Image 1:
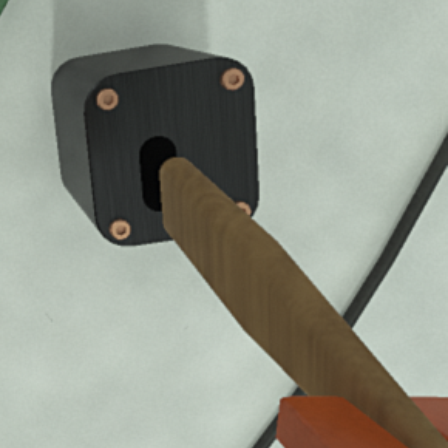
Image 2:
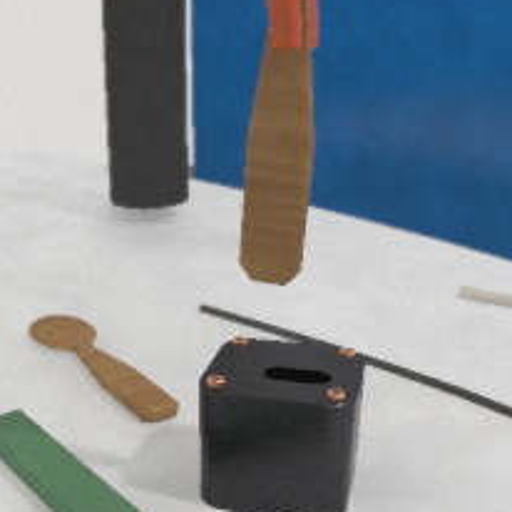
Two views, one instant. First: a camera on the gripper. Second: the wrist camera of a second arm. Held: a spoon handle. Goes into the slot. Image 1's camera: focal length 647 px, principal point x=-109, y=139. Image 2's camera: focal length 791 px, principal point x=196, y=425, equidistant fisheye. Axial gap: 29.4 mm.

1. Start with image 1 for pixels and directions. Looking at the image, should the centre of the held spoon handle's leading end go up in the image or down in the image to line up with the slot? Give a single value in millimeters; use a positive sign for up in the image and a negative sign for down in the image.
-5.5
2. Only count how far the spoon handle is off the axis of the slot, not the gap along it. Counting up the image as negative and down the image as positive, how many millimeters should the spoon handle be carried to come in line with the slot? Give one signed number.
+5.5 mm
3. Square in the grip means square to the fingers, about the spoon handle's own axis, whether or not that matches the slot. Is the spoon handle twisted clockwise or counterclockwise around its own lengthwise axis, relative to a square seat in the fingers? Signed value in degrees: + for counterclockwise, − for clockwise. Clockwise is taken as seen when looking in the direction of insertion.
11
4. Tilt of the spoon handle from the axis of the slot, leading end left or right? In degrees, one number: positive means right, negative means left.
2
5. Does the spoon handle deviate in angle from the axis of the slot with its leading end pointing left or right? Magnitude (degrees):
Right, 2°
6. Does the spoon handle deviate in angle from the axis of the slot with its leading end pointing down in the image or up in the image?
Up
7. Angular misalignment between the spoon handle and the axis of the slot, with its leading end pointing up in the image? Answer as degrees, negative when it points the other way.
5
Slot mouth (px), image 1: x=159, y=174
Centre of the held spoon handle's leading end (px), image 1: x=170, y=189
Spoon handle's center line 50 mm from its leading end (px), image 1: x=315, y=346
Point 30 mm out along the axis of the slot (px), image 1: x=217, y=217
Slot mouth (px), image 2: x=297, y=375
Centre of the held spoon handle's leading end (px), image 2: x=268, y=281
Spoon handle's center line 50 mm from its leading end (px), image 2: x=285, y=85
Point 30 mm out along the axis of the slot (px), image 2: x=301, y=271
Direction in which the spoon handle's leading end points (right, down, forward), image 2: [-0.04, 0.84, 0.54]
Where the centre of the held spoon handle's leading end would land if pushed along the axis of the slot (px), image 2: x=266, y=385
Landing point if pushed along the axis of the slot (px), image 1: x=121, y=151
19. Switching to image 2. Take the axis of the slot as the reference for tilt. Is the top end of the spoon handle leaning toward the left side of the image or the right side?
Right side
